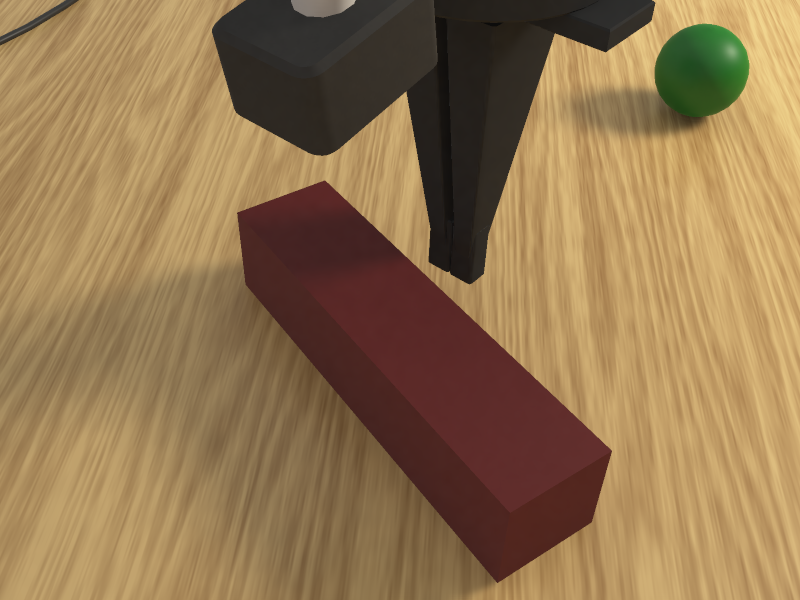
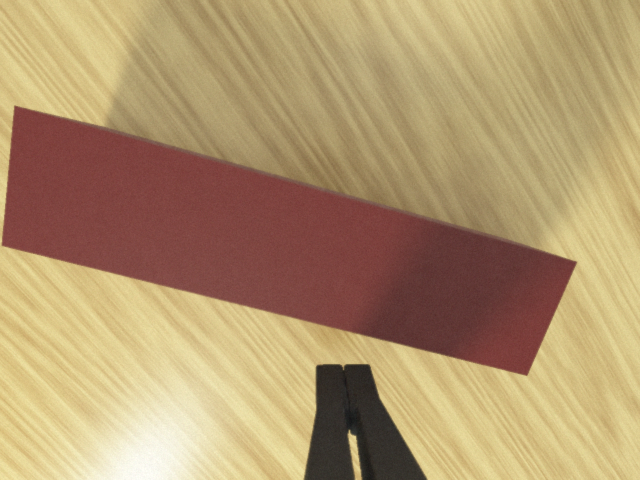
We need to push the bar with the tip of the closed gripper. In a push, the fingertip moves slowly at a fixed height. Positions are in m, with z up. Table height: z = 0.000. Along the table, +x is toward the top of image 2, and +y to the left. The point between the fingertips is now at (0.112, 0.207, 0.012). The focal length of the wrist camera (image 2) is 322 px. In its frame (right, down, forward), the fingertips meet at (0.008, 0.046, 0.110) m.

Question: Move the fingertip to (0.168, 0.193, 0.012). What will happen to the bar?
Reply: It slides, and turns counterclockwise by about 30° (seen from above).

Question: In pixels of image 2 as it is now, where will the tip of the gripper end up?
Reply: (389, 210)

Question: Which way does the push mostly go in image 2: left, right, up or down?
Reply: up

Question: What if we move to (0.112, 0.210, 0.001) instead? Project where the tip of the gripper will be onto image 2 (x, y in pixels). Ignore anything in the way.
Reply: (332, 356)

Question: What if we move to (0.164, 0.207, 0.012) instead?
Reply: (345, 224)
